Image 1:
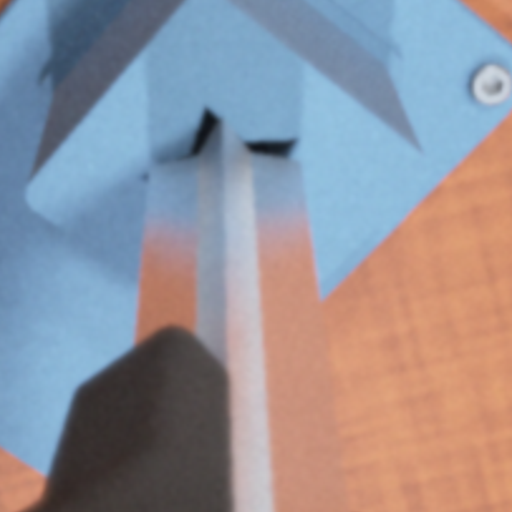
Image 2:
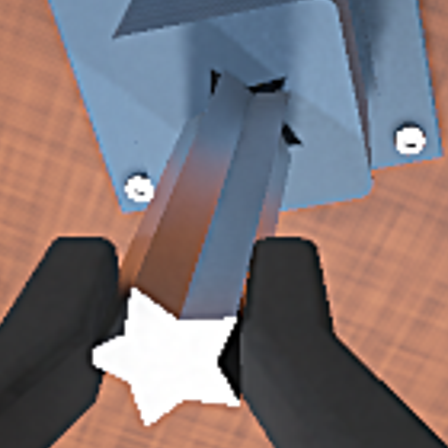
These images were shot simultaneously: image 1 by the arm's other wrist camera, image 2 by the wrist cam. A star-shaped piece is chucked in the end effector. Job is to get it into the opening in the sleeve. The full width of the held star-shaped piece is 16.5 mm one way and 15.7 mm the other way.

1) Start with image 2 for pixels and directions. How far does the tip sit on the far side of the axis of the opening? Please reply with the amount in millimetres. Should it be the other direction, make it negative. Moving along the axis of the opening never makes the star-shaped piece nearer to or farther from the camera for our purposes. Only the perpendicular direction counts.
0.0
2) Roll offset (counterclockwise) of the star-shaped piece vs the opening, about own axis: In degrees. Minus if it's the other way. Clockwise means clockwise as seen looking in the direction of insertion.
-11.5
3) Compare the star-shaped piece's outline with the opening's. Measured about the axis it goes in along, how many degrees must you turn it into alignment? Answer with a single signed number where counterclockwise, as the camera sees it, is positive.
+11.5 degrees
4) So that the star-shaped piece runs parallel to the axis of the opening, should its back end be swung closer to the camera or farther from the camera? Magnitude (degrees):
Farther, 2.7 degrees
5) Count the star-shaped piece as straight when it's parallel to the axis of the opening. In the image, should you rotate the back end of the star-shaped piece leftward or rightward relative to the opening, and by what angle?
Rightward, 3.4°
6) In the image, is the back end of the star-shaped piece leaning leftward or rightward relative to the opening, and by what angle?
Leftward, 3.4°
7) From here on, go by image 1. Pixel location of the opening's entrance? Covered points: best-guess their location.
(225, 181)
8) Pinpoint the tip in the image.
(226, 184)
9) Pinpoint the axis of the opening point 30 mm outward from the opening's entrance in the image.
(235, 327)
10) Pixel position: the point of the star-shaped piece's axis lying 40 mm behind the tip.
(232, 430)
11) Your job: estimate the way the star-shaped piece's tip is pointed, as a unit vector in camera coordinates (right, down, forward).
[0.02, -0.43, 0.90]
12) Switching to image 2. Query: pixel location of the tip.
(243, 122)
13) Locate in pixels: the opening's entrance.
(244, 120)
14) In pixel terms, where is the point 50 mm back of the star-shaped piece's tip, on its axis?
(186, 299)
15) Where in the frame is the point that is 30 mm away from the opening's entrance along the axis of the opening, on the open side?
(226, 224)
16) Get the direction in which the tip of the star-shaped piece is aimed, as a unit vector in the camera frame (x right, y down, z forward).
[0.09, -0.49, 0.87]
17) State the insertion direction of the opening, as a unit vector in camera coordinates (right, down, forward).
[0.04, -0.54, 0.84]
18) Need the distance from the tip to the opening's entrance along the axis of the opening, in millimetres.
0.8 mm
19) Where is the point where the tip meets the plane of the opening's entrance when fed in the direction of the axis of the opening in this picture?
(244, 120)
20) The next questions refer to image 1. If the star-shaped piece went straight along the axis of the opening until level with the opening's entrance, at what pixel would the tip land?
(226, 182)
